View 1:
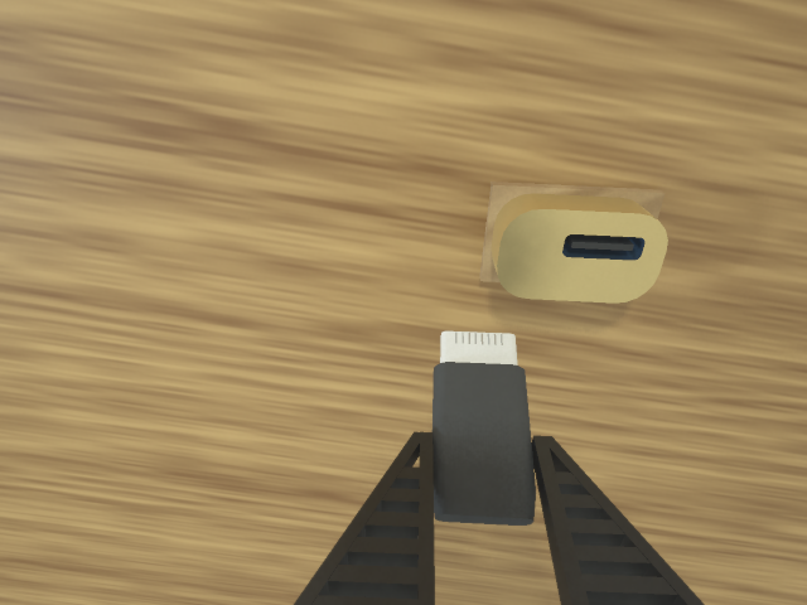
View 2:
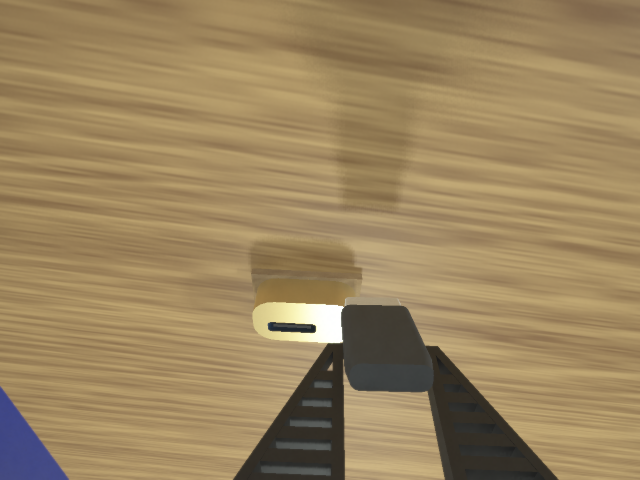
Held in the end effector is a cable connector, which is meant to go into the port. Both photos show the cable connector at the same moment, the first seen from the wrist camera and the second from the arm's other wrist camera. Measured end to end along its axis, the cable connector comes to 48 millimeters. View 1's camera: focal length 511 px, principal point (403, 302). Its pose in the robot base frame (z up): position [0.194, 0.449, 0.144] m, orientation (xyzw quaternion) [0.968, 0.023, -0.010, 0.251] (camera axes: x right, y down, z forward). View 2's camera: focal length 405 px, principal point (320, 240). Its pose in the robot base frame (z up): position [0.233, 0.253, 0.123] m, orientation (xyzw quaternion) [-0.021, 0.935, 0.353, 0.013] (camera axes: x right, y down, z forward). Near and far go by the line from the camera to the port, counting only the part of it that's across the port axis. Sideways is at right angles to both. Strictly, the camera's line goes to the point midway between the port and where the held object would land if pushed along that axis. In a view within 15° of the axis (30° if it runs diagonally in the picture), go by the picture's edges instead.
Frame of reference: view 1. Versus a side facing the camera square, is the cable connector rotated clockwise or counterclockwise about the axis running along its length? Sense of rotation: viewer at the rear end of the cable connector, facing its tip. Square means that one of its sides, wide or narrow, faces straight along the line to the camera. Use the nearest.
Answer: Clockwise

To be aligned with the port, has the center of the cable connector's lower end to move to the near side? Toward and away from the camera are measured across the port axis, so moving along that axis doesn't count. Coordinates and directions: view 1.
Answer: Yes

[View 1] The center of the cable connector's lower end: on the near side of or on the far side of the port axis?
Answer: Far side

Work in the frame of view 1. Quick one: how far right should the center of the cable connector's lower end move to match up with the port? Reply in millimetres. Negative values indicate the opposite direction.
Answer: 40

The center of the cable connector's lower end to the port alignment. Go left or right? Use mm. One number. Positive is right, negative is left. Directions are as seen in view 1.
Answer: 40

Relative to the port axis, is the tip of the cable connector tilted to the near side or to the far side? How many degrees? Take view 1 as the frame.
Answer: Near side, 23.8 degrees

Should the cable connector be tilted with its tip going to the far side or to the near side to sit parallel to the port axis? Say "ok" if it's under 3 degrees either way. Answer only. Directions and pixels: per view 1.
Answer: Far side

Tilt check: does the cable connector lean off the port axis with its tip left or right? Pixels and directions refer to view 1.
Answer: Right

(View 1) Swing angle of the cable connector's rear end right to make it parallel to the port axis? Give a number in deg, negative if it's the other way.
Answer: 12.9

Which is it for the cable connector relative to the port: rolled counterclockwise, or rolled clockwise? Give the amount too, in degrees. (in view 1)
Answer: Counterclockwise, 1.7 degrees

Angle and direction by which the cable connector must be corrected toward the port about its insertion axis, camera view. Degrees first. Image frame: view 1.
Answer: 1.7° clockwise
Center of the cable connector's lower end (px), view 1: (477, 337)
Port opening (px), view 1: (603, 247)
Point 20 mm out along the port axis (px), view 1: (630, 281)
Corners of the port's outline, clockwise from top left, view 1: (566, 233), (646, 237), (639, 260), (561, 256)
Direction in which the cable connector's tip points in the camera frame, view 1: [0.05, -0.83, 0.56]
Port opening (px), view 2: (292, 327)
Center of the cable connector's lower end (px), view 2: (371, 304)
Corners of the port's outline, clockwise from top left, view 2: (267, 321), (316, 324), (316, 333), (268, 331)
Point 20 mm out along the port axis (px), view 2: (287, 369)
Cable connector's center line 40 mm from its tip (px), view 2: (386, 361)
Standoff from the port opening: 7 mm
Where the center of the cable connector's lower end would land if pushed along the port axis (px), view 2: (370, 291)
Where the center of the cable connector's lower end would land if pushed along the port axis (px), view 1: (475, 324)

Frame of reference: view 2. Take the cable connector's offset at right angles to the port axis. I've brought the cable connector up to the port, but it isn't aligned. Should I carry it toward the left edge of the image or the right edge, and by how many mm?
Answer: The left edge, 32 mm

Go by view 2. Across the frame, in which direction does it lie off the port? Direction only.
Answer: right

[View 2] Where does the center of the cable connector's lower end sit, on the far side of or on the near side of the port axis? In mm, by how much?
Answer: Near side, 25 mm
